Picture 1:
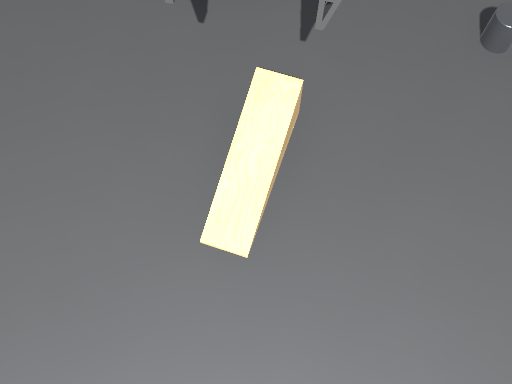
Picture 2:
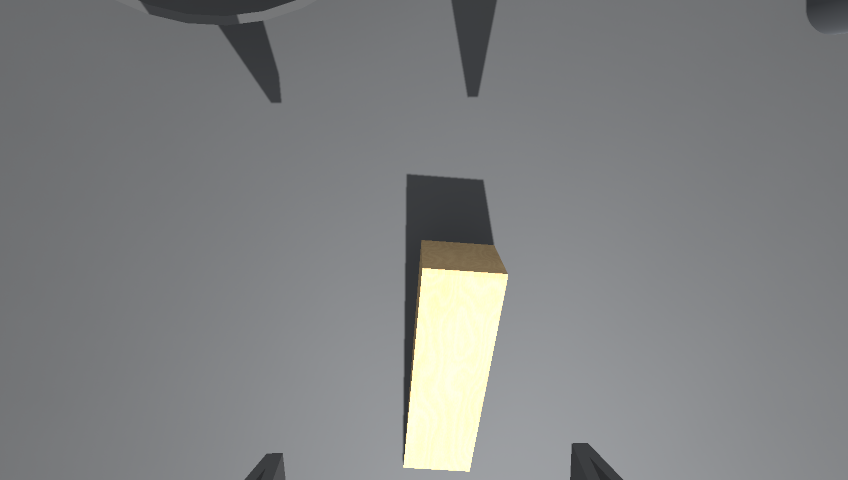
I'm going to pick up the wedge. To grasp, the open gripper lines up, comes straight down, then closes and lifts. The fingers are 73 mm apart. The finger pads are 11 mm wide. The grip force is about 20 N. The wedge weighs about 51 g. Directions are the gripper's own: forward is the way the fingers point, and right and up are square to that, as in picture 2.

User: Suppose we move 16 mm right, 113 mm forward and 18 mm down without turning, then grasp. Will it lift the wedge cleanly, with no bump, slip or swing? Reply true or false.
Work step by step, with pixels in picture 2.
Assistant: Open fingertips: (378, 341) and (539, 336)
Their height above the table: 10 mm
Way in: clear.
The fingers overlap it by 20 mm from their tips.
Width at the pads: 33 mm
Once gripped, the pads press on it about 5° from head-on.
Weight: about 51 g
Center of mass: (451, 340), 1 mm horizontally from the middle of where it's gripped
The pads can hold that.
Answer: true
